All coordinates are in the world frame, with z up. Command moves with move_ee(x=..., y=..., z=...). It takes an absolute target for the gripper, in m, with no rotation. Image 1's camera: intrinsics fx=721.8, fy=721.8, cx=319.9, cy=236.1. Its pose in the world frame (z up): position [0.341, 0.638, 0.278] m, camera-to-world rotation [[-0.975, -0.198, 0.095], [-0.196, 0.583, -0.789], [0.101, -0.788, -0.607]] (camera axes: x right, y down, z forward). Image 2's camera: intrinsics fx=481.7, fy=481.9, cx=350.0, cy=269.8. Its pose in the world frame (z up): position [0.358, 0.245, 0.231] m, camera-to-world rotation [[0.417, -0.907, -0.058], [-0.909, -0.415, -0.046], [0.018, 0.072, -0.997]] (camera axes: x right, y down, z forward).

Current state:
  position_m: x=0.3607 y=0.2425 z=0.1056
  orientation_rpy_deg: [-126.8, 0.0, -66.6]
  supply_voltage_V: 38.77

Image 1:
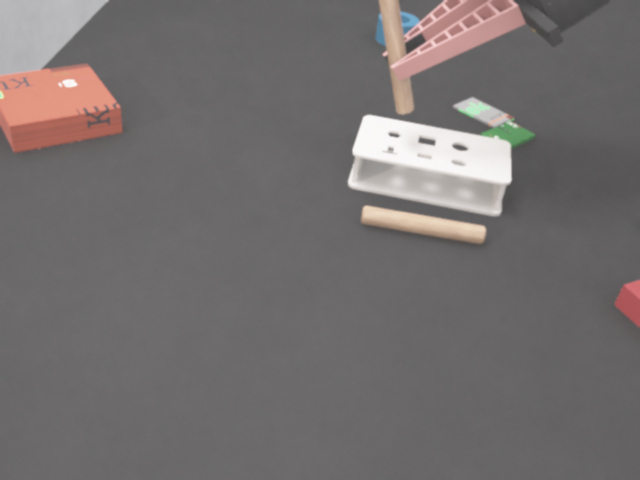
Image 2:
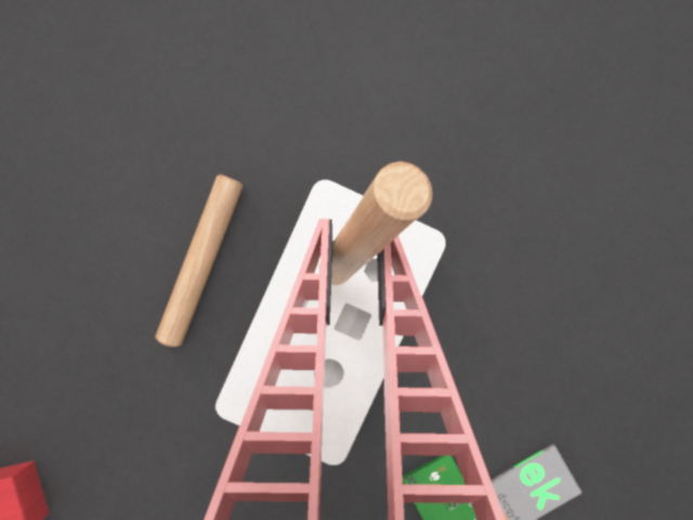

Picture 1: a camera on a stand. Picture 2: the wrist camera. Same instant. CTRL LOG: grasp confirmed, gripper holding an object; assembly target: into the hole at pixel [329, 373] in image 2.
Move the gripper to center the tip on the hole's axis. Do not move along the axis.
move_ee(x=0.3229, y=0.2280, z=0.1056)
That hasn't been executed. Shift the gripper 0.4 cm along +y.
move_ee(x=0.3607, y=0.2465, z=0.1056)
